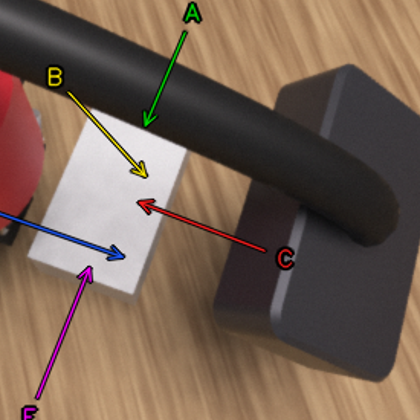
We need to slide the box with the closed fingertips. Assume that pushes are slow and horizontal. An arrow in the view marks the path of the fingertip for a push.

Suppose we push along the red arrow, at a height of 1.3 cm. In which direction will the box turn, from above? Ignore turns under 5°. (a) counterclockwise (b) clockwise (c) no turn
c
